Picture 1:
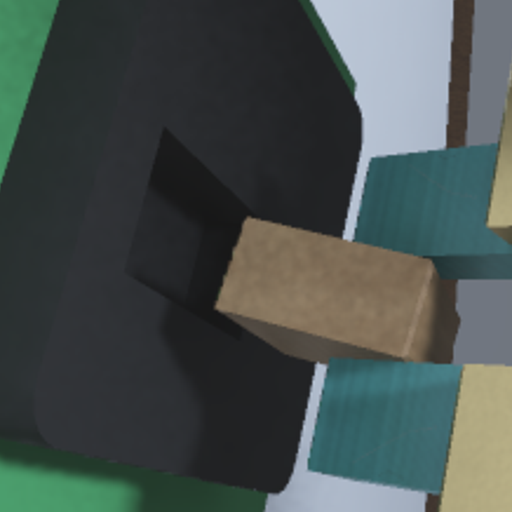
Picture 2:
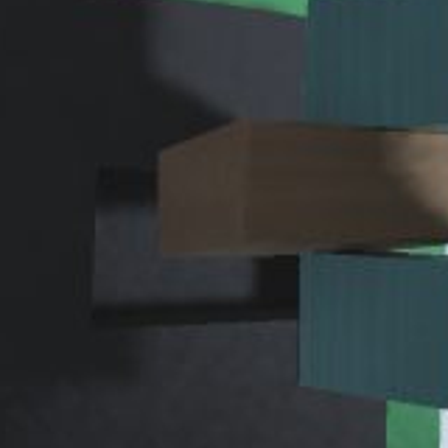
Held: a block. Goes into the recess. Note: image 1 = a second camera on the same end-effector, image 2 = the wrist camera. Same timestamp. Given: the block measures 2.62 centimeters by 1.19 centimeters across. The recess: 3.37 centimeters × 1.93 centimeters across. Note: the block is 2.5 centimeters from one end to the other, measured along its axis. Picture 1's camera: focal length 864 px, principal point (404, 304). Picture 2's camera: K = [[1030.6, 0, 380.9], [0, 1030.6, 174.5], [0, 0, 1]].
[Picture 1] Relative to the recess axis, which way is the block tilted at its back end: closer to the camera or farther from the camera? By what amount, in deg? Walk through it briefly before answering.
Leading end at (264, 291)
20 mm back along its center line: (403, 326)
If it were straight, that would be at (405, 307)
The difference has a component of 0.9 px farther from the camera
At about 2.13 px/mm, that's 0.9 / 2.13 = 0.4 mm
Its back end leans asin(0.4 / 20) = 1° that way, so its leading end points closer to the camera
=> 1 deg farther
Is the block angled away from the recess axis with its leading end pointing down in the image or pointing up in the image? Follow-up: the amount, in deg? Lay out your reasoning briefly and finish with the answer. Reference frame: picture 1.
Leading end at (264, 291)
20 mm back along its center line: (403, 326)
If it were straight, that would be at (405, 307)
The difference has a component of 19.5 px down in the image
At about 7.75 px/mm, that's 19.5 / 7.75 = 2.5 mm
Its back end leans asin(2.5 / 20) = 7° that way, so its leading end points up in the image
=> 7 deg up
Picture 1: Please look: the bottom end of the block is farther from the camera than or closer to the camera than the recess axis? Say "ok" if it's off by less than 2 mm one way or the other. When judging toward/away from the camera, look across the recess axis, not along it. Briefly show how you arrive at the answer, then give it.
Picture 1: leading end at (264, 291), recess at (206, 245)
Picture 2: leading end at (262, 206), recess at (223, 247)
Let g be the gap along the axis, d the offset away from picture 1's camera, and s the offset downward in picture 1
s ≈ 5.4 mm
In picture 1 it looks 8.2 mm out along the axis: 0.87 g + 0.49 d - 0.01 s = 8.2
In picture 2 it looks 3.9 mm out along the axis: 0.44 g - 0.83 d - 0.35 s = 3.9
Solving: g = 10.3 mm, d = -1.5 mm
=> ok
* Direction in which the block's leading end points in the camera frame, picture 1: [-0.94, -0.23, 0.25]
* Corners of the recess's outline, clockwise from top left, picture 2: (97, 166), (337, 177), (332, 318), (90, 329)
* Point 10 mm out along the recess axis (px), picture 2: (259, 252)
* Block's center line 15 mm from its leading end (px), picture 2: (321, 193)
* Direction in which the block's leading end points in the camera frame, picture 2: [-0.52, 0.12, 0.85]
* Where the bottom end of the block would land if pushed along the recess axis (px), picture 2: (225, 204)
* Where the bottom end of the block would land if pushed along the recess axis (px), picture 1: (196, 283)
